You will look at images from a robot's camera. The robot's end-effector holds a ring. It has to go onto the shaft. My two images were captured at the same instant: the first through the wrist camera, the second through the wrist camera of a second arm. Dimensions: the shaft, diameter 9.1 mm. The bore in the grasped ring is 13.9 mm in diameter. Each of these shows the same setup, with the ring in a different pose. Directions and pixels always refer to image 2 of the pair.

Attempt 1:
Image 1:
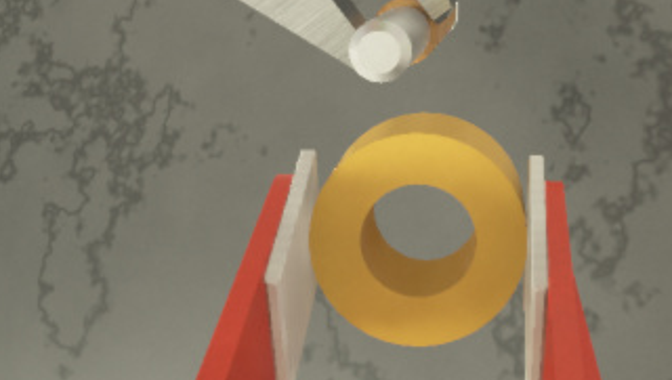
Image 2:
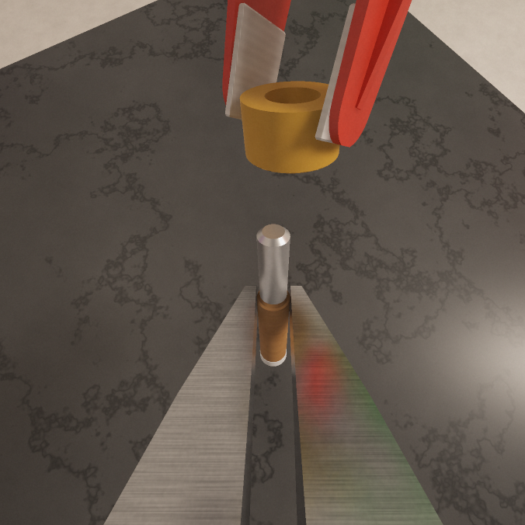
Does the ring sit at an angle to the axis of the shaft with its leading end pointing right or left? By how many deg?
2° right

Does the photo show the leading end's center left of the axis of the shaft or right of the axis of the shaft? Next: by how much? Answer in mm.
4.4 mm right

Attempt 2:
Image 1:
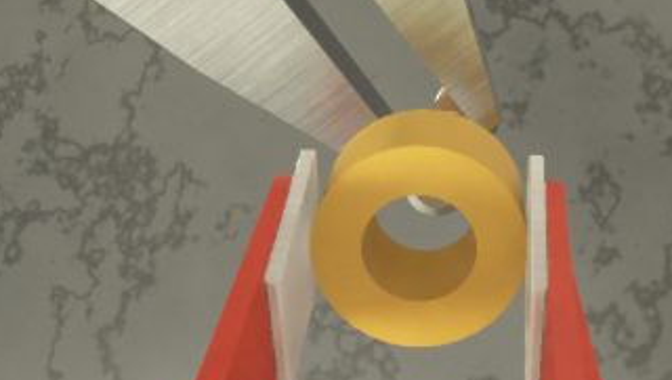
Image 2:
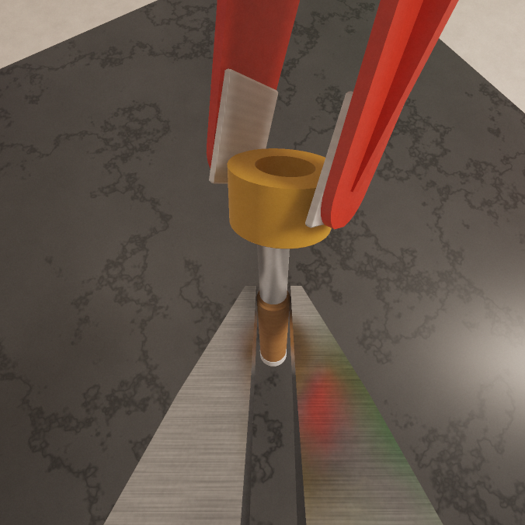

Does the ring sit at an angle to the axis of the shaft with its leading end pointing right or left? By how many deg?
3° left

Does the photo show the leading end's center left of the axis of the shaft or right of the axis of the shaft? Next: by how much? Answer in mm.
1.8 mm right

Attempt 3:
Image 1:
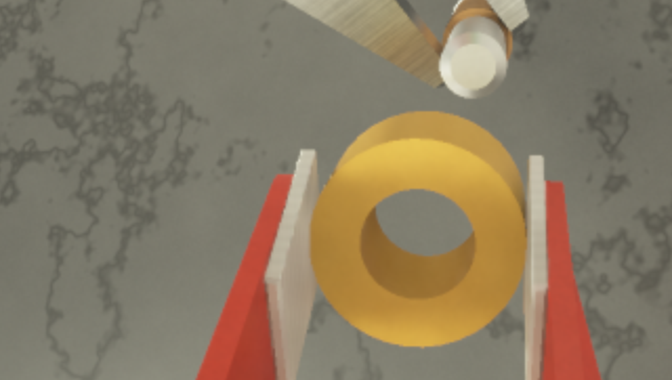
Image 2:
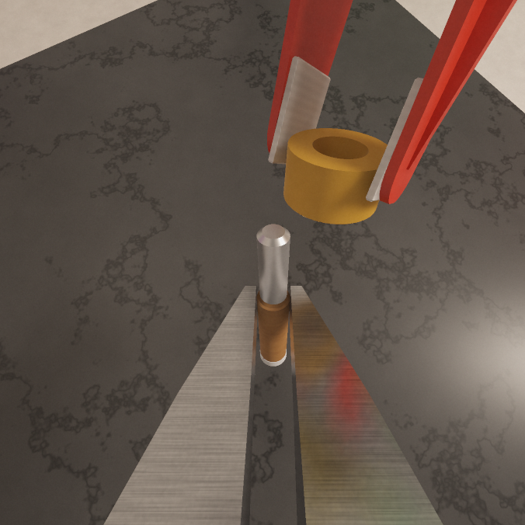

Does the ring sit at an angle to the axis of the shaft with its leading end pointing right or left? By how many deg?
3° left

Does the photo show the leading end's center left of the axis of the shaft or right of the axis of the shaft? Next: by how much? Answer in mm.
14.4 mm right
